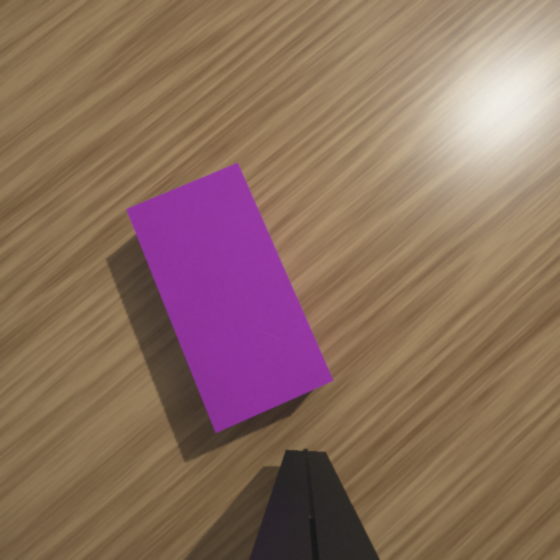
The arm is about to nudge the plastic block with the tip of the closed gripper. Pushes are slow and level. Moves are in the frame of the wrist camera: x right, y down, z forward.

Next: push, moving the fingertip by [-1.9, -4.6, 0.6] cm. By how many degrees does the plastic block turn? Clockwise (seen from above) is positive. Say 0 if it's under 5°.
0

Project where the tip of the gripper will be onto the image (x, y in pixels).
[251, 340]

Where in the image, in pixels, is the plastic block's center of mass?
[231, 295]
